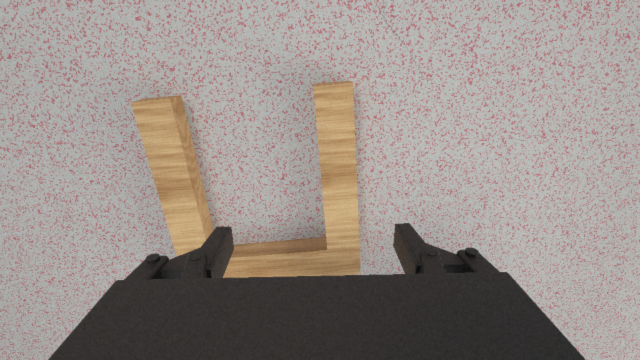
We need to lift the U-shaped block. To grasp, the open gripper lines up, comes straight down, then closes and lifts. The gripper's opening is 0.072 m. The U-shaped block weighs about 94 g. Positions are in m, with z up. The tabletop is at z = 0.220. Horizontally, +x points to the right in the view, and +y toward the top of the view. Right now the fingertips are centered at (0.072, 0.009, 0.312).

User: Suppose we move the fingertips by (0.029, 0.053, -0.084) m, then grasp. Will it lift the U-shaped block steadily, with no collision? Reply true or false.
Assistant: true

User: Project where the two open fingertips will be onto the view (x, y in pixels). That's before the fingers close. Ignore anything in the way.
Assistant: (300, 93) and (414, 92)

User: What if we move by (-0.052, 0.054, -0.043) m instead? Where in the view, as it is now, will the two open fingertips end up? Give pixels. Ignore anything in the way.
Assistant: (137, 99) and (280, 98)

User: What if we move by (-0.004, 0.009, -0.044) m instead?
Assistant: (241, 181) and (369, 179)

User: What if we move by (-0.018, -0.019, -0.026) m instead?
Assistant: (213, 241) and (346, 238)

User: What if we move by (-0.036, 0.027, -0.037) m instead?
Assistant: (173, 154) and (312, 153)
